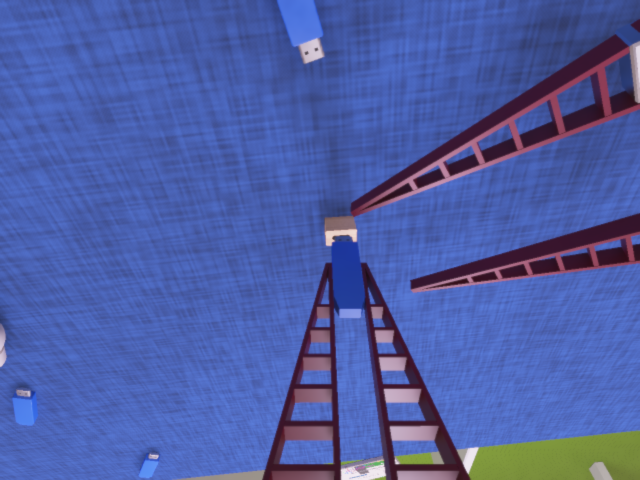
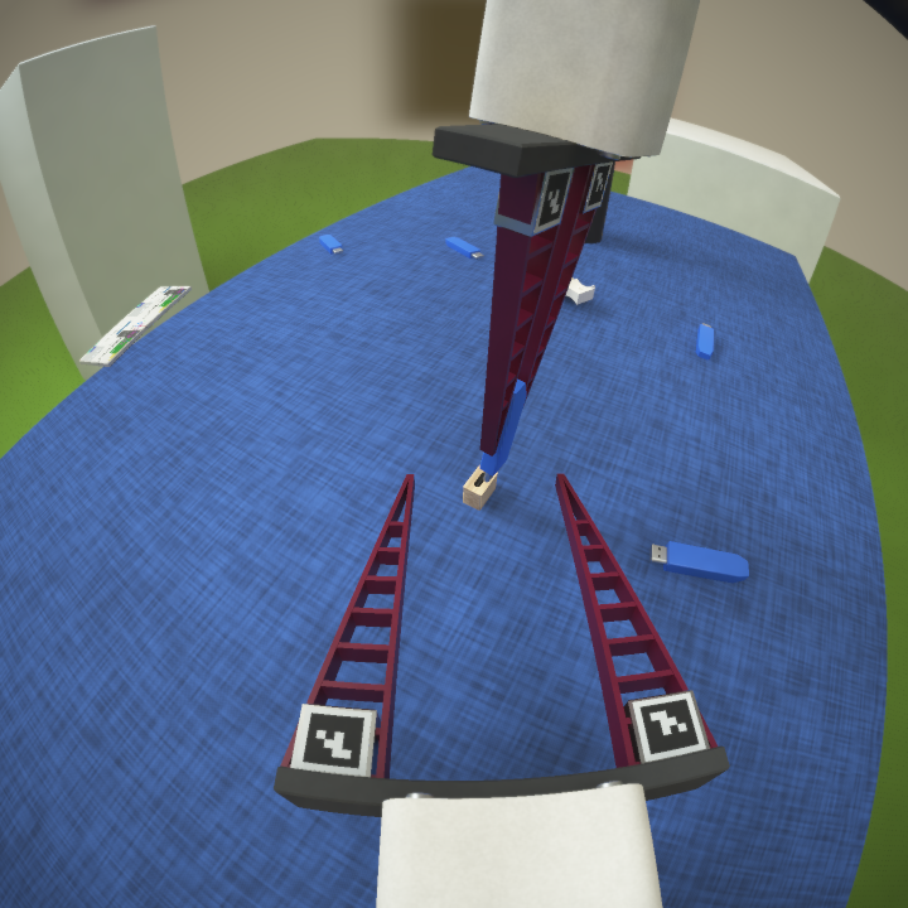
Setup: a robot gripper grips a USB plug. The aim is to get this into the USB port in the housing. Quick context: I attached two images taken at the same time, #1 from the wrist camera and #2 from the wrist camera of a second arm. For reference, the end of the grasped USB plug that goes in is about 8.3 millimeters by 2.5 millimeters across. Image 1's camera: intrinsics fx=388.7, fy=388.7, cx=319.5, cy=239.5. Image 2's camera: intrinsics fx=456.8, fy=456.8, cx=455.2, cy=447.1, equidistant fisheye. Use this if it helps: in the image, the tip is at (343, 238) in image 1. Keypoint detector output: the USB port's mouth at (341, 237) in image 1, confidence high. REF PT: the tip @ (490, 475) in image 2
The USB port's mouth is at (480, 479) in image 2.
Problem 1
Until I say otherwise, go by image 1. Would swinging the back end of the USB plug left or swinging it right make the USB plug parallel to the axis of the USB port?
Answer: right

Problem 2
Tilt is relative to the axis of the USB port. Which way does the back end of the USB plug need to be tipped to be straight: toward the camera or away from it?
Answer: The back end needs to be tipped away from the camera.

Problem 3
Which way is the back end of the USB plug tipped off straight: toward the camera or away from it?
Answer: The back end is tipped toward the camera.

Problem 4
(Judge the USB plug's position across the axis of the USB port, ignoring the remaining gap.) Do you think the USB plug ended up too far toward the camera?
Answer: Yes

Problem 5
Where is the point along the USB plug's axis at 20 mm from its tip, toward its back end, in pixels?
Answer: (345, 265)

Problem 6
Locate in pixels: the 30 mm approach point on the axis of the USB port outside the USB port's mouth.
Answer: (348, 283)

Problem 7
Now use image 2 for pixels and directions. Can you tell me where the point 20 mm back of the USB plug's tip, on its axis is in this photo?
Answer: (499, 441)

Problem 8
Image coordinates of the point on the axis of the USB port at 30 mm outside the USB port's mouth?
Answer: (485, 428)

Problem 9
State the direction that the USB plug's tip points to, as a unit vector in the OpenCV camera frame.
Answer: [-0.12, 0.68, 0.73]

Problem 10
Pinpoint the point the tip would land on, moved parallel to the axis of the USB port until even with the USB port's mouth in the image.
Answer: (489, 484)

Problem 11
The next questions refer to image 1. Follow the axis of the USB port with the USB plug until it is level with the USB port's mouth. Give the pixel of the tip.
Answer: (342, 230)
